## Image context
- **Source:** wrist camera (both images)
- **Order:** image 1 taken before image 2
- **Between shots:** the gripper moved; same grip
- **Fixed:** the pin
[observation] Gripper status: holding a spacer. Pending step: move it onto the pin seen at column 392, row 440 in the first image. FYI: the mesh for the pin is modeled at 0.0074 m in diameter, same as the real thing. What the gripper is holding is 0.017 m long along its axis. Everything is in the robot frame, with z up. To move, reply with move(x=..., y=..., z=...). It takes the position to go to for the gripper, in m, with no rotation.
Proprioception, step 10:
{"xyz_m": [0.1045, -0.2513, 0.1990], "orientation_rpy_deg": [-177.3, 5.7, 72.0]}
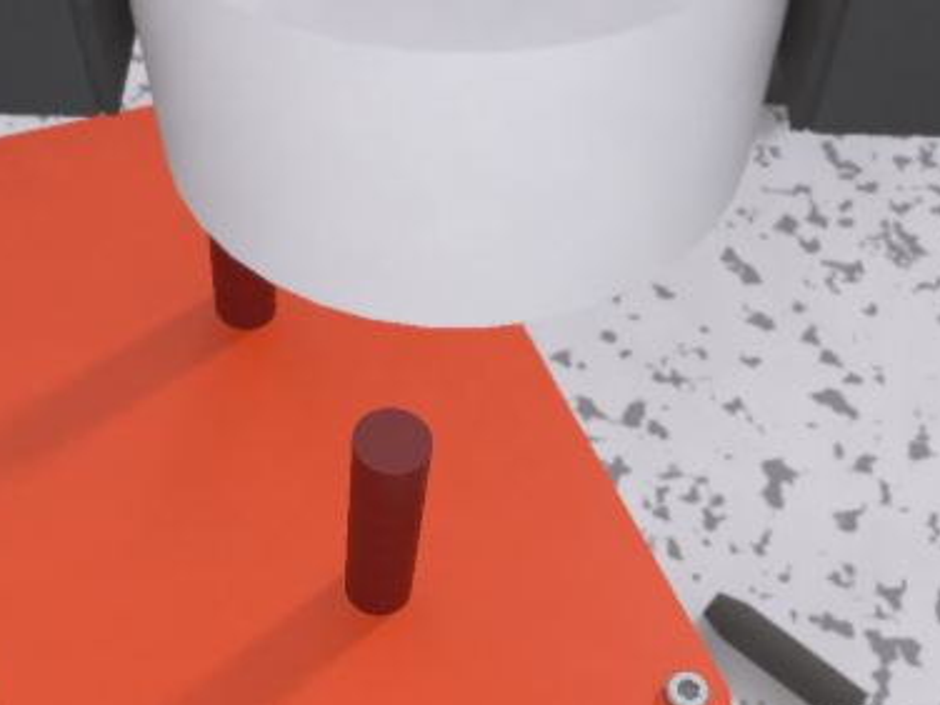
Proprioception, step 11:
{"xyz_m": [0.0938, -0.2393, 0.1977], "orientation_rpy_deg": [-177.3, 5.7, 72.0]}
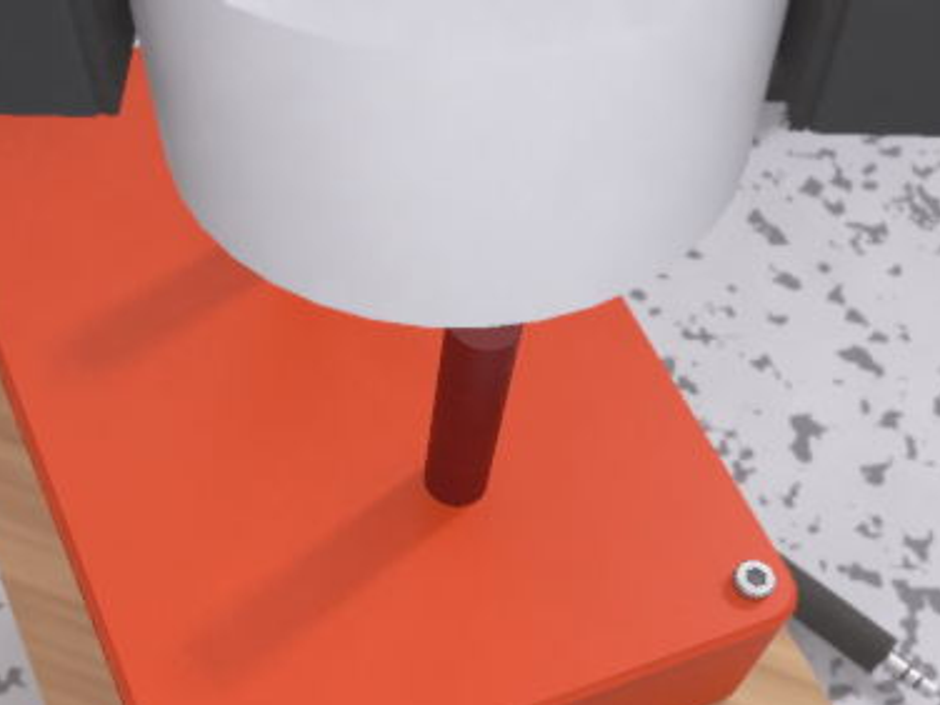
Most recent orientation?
[-177.3, 5.7, 72.0]
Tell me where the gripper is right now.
[0.0938, -0.2393, 0.1977]
